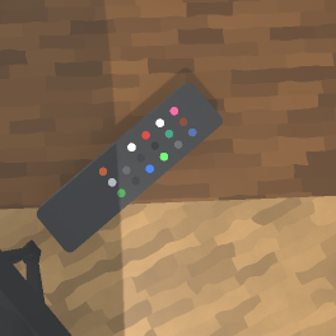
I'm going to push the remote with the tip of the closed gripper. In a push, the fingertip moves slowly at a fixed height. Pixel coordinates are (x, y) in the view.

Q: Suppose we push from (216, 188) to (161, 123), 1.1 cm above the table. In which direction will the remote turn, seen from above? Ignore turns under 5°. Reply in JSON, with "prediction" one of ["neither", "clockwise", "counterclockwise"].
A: {"prediction": "counterclockwise"}
